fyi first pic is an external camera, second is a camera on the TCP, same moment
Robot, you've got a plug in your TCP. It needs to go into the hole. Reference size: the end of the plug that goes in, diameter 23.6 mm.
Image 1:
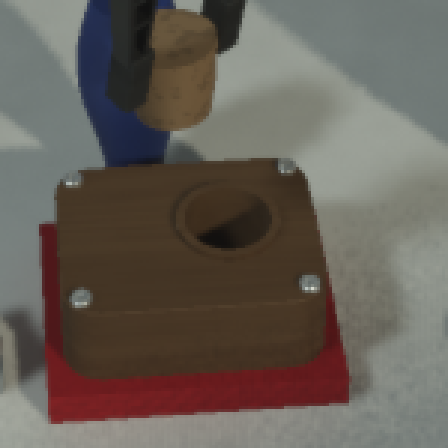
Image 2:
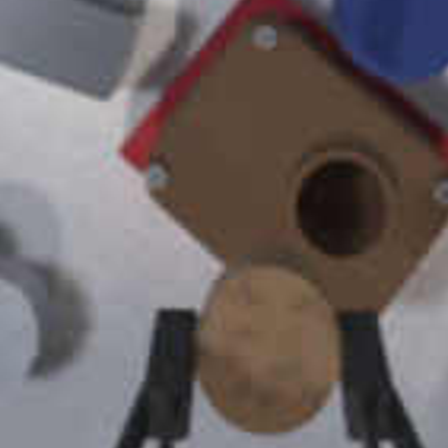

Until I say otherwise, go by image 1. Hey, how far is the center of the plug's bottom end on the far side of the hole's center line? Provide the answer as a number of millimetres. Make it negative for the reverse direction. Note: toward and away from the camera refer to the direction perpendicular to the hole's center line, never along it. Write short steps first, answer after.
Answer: Image 1: leading end at [173, 106], hole at [227, 217]
Image 2: leading end at [267, 298], hole at [341, 208]
Let g be the gap along the axis, d the offset away from image 1's camera, and s the offset to the right in image 1
s ≈ -14.5 mm
In image 1 it looks 27.7 mm out along the axis: 0.72 g + 0.69 d + 0.01 s = 27.7
In image 2 it looks -18.9 mm across the axis (right is positive): 0.89 d + 0.46 s = -18.9
Solving: g = 51.8 mm, d = -13.7 mm
Answer: -13.7
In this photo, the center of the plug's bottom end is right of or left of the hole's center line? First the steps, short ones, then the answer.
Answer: Leading end at [173, 106], hole at [227, 217]
Gap along the axis ≈ 51.8 mm
Pushed straight in, it lands at [174, 253]
Its miss has a component of 53.1 px left
Scale that way ≈ 3.66 px/mm
Offset = 53.1 / 3.66 = 14.5 mm
Answer: left
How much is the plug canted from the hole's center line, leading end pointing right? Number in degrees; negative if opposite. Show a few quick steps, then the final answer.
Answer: Leading end at [173, 106]
20 mm back along its center line: [168, 44]
If it were straight, that would be at [173, 46]
The difference has a component of 5.1 px left
At about 3.99 px/mm, that's 5.1 / 3.99 = 1.3 mm
Its back end leans asin(1.3 / 20) = 4° that way, so its leading end points right
Answer: 4
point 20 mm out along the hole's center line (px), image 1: [228, 163]
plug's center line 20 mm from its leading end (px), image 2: [267, 343]
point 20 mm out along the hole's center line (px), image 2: [350, 238]
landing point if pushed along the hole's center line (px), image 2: [264, 204]
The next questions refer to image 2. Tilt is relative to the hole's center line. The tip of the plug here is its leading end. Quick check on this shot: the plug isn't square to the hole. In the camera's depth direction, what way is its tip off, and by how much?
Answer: Away from the camera, 4°
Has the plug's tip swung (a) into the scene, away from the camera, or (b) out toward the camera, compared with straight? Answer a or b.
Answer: a
